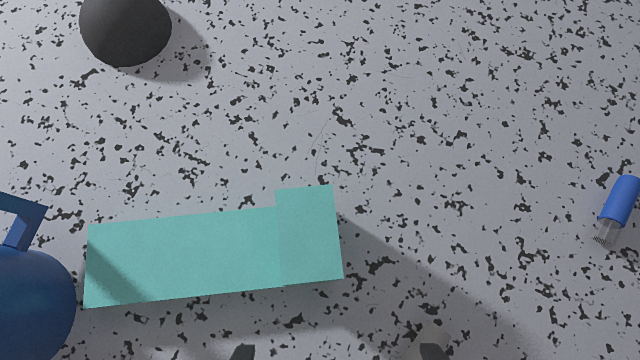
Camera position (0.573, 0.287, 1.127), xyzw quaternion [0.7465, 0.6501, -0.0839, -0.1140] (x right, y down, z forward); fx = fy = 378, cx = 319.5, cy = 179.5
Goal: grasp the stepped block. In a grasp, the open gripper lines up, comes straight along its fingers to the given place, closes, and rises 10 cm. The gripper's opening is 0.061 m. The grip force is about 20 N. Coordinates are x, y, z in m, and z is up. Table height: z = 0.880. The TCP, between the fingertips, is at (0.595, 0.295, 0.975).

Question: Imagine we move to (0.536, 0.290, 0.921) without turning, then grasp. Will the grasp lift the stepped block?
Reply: Yes.
